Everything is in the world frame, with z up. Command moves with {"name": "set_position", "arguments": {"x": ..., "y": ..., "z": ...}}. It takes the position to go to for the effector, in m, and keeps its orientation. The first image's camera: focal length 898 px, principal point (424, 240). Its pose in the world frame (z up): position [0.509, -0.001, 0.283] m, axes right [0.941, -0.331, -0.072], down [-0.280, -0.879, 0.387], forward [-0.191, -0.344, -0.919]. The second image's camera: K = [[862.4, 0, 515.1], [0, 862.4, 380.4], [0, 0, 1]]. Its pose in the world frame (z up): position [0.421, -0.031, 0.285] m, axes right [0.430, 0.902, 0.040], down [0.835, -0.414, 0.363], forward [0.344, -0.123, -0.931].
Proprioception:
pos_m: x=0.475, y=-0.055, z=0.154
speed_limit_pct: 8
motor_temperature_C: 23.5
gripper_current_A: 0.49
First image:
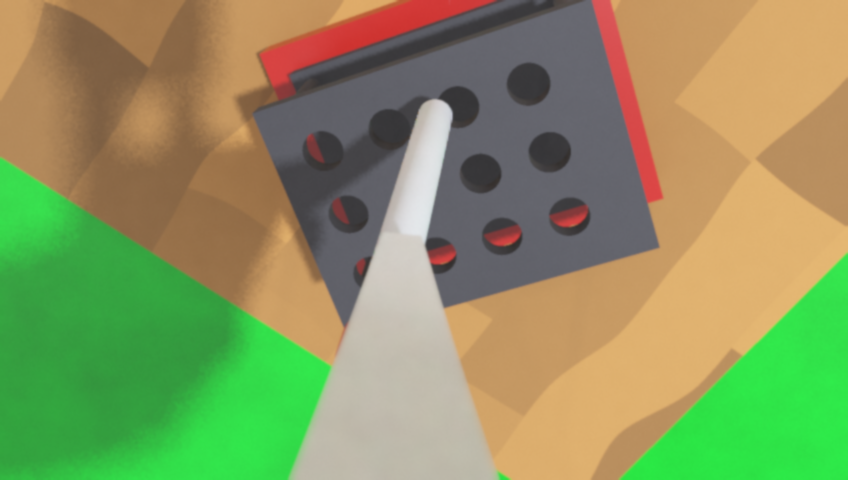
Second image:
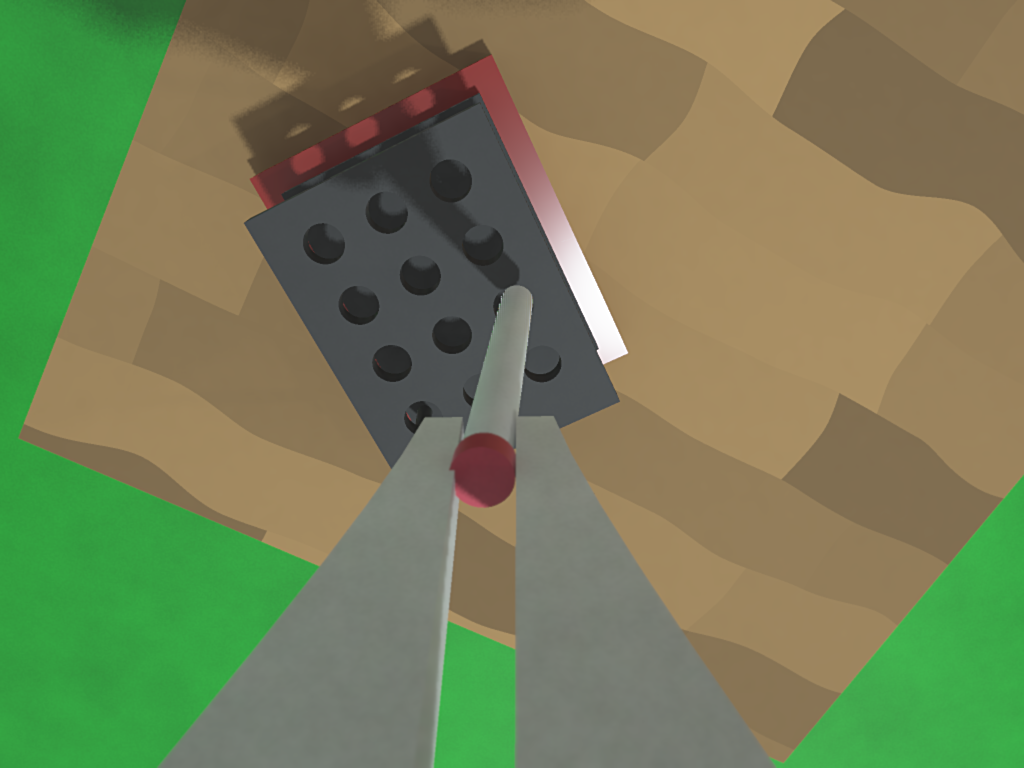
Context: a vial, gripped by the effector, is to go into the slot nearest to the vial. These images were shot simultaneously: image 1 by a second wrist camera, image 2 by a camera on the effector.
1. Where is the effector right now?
x=0.475, y=-0.055, z=0.154

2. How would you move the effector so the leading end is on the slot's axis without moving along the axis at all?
{"name": "set_position", "arguments": {"x": 0.479, "y": -0.058, "z": 0.154}}

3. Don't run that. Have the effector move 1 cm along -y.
{"name": "set_position", "arguments": {"x": 0.475, "y": -0.065, "z": 0.154}}
